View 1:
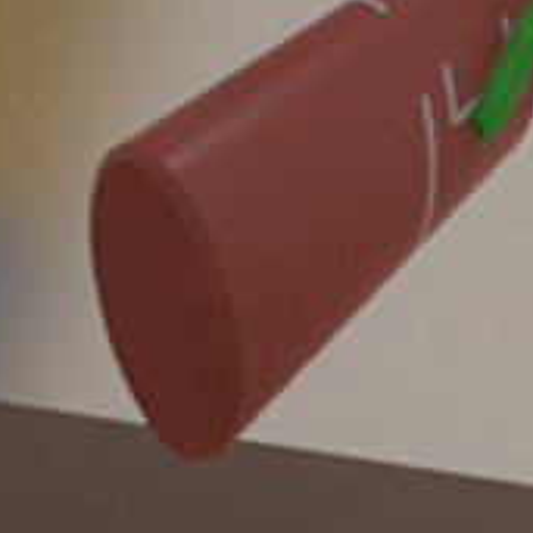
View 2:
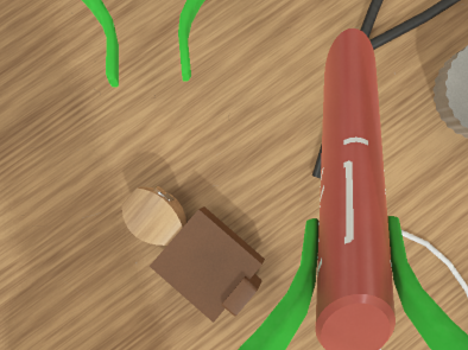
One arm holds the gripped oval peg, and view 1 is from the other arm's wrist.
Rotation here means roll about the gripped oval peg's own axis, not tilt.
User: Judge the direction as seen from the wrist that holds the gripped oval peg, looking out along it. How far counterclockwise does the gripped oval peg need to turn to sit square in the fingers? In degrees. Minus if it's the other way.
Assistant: 4
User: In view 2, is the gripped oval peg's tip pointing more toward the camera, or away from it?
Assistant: Away
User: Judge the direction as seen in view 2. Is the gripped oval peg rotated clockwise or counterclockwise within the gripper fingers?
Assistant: Clockwise
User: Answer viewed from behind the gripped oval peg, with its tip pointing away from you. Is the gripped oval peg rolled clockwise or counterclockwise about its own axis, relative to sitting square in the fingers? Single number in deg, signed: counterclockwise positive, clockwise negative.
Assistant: -4
